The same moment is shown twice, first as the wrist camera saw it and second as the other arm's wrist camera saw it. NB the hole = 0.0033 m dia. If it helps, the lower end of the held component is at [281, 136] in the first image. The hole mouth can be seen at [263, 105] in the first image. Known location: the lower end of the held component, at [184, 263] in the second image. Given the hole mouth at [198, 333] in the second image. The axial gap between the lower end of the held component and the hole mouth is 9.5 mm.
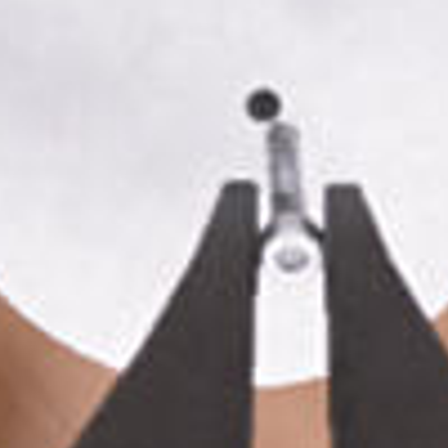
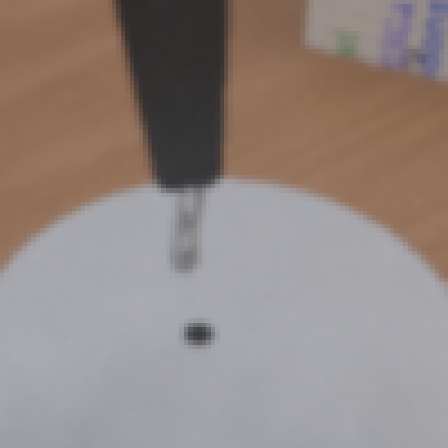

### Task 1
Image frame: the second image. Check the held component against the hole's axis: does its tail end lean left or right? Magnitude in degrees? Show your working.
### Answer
Tip at [184, 263]
10 mm back along its center line: [189, 191]
If it were straight, that would be at [187, 191]
The difference has a component of 2.0 px right
At about 10.43 px/mm, that's 2.0 / 10.43 = 0.2 mm
Its tail end leans asin(0.2 / 10) = 1° that way, so its tip points left
=> Right, 1 degree

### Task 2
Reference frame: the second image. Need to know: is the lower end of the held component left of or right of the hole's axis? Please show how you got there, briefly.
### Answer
Tip at [184, 263], hole at [198, 333]
Gap along the axis ≈ 9.5 mm
Pushed straight in, it lands at [182, 326]
Its miss has a component of 16.8 px left
Scale that way ≈ 9.56 px/mm
Offset = 16.8 / 9.56 = 1.8 mm
=> Left

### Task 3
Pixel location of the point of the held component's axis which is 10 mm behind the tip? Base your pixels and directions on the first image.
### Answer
[286, 193]

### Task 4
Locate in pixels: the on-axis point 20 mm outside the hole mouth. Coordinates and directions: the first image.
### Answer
[270, 213]

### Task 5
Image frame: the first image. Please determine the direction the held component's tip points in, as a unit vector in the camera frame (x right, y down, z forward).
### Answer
[-0.06, -0.48, 0.88]

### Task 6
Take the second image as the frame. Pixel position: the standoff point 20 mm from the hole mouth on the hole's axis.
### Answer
[205, 195]

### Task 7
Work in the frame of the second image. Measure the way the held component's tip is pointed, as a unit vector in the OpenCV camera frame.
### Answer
[-0.06, 0.73, 0.68]

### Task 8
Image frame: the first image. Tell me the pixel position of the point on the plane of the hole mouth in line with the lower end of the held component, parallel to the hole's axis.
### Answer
[278, 88]
